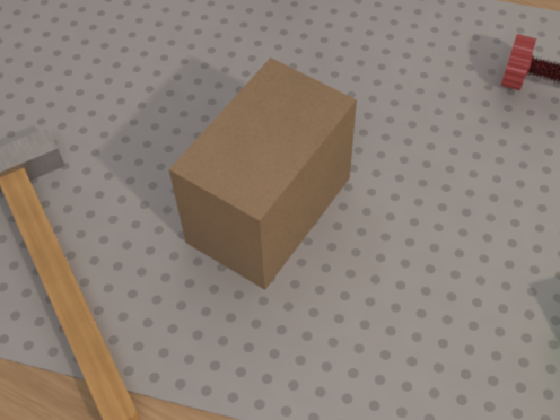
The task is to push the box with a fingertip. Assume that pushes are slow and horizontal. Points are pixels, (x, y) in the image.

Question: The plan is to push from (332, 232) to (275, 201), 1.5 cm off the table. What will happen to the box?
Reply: It slides along with almost no turn.
